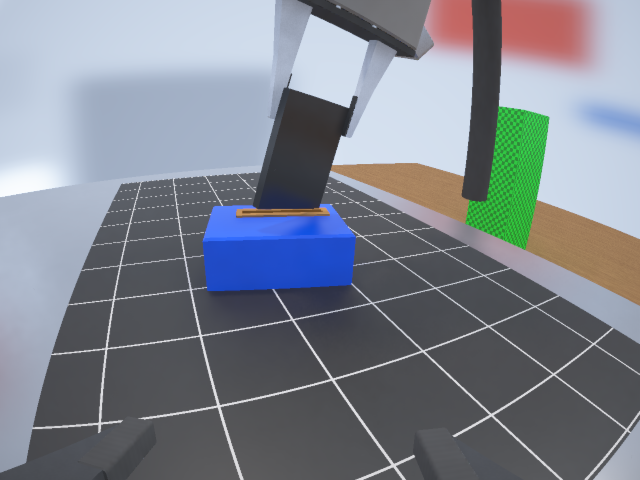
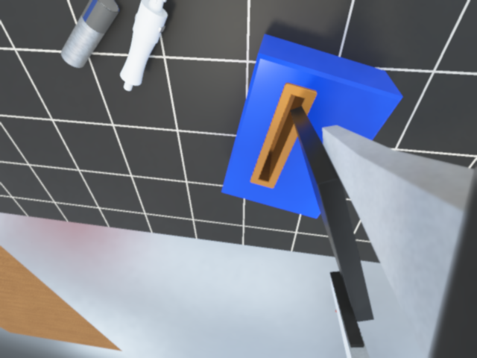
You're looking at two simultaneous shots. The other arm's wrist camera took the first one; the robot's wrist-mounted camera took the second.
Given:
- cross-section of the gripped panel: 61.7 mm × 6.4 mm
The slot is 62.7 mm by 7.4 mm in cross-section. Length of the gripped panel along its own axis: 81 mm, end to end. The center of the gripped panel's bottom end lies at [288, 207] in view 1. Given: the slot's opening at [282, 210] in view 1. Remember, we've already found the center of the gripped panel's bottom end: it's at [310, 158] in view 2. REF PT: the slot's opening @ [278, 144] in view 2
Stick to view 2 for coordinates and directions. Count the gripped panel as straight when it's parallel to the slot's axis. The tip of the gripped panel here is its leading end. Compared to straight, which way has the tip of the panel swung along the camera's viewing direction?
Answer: Away from the camera

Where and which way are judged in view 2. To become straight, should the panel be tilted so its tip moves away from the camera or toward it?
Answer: It should be tilted so its tip moves toward the camera.

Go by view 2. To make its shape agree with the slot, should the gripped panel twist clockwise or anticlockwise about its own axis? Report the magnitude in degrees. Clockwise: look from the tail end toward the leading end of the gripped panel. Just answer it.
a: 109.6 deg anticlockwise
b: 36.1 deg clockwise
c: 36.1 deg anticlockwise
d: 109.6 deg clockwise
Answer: b

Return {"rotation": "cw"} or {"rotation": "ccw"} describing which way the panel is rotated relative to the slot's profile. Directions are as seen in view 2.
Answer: {"rotation": "ccw"}

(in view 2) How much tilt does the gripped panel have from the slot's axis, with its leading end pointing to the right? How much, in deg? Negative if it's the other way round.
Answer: -5.8

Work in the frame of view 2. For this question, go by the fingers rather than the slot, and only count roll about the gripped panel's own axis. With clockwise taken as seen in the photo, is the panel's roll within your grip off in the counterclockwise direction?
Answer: Yes

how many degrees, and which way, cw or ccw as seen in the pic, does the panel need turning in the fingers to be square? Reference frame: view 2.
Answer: 9.7° cw

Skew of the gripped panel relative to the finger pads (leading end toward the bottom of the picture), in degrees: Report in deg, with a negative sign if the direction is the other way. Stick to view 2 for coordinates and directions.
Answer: 0.0

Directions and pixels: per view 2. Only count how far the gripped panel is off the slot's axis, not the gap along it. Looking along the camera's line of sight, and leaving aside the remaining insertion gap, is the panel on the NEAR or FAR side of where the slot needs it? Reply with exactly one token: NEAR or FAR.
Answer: FAR

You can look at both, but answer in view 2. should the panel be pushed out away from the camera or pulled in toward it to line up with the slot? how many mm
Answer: pulled in toward the camera, 4.6 mm
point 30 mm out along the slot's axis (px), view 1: [283, 173]
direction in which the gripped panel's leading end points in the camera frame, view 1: [-0.28, 0.90, 0.33]
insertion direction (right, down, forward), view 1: [-0.04, 0.93, 0.37]
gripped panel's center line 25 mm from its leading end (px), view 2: [317, 178]
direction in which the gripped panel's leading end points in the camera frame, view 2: [0.08, -0.49, 0.87]
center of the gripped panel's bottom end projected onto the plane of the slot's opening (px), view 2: [309, 150]
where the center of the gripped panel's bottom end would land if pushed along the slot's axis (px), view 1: [287, 218]

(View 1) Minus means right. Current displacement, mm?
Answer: -4.2 mm

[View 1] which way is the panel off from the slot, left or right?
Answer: right

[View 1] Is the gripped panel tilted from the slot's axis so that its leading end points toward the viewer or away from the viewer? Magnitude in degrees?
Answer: 0.4 deg toward
